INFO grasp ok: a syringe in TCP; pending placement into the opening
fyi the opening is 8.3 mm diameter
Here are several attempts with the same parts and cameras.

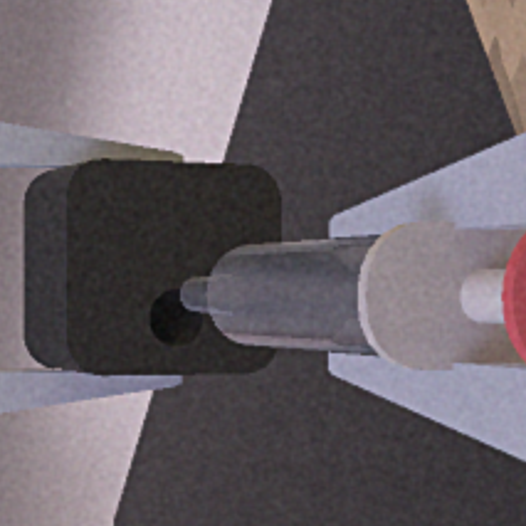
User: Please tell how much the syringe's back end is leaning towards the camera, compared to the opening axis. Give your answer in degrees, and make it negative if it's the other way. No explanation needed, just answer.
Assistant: 0
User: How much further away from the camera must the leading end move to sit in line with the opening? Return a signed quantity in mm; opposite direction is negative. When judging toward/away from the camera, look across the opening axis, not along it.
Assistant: 2.3

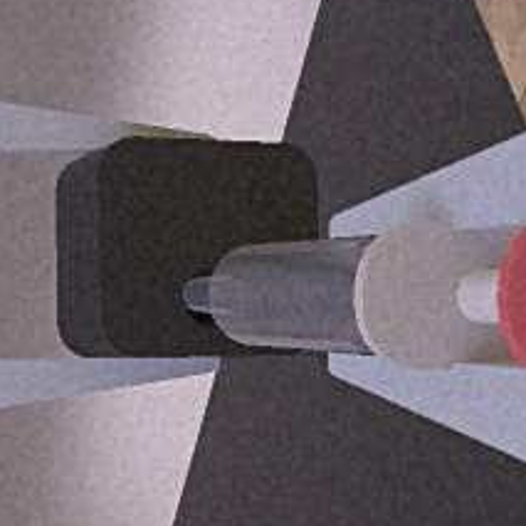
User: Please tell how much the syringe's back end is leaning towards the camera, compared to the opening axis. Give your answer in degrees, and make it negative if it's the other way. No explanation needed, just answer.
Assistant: 0
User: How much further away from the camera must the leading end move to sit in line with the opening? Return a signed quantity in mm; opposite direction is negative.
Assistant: 4.6

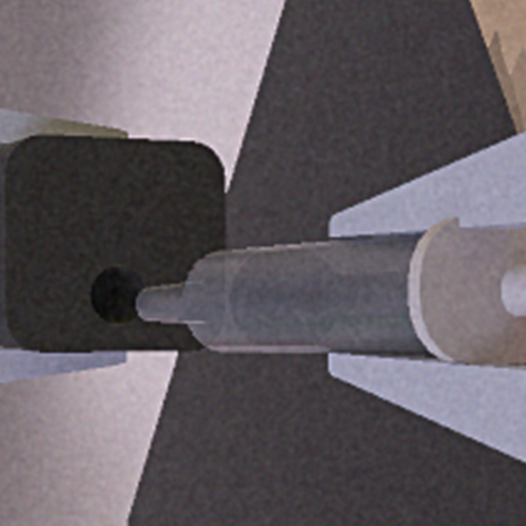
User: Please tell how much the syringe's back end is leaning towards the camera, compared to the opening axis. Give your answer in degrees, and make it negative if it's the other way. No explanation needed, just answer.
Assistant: -10
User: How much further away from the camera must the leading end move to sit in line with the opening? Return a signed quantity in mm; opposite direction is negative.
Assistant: 0.7

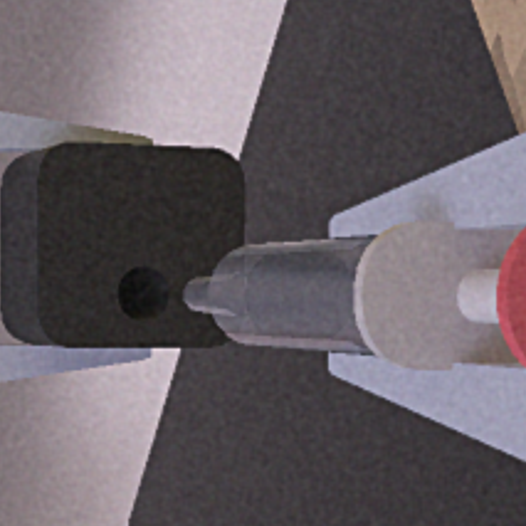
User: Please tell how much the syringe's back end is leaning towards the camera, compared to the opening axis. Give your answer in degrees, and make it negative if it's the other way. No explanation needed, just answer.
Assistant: 0
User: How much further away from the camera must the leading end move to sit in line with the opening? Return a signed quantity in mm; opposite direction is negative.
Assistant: 1.0

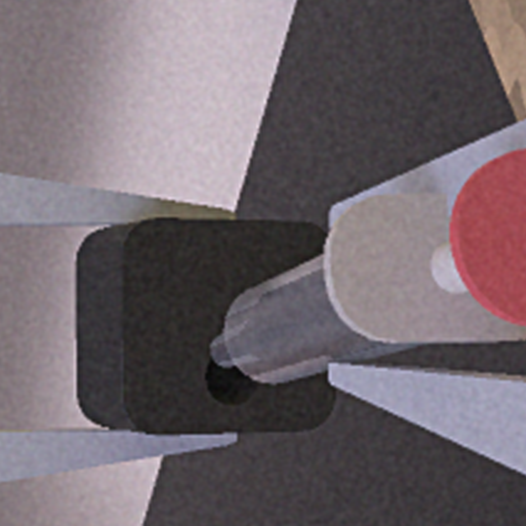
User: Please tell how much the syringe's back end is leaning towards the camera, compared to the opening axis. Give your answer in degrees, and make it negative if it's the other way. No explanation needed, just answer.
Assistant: 6
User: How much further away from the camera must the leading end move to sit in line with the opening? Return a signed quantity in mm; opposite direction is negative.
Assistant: 4.8

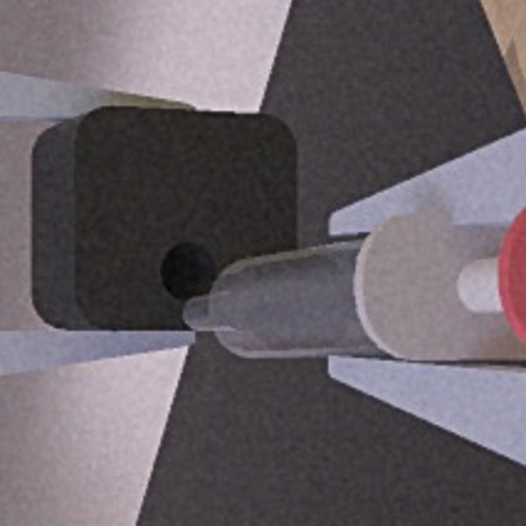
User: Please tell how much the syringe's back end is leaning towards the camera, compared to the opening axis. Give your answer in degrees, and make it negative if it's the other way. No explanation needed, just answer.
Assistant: 0
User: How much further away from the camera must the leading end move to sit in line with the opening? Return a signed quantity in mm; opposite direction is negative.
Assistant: 0.6
